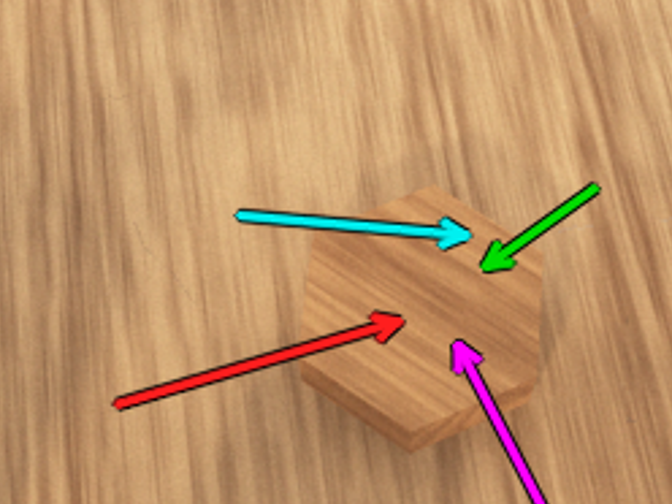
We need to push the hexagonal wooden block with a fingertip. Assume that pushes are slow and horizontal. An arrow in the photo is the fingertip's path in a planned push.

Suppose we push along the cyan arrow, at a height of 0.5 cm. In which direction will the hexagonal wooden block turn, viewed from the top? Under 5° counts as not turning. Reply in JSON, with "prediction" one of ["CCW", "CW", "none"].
{"prediction": "CW"}
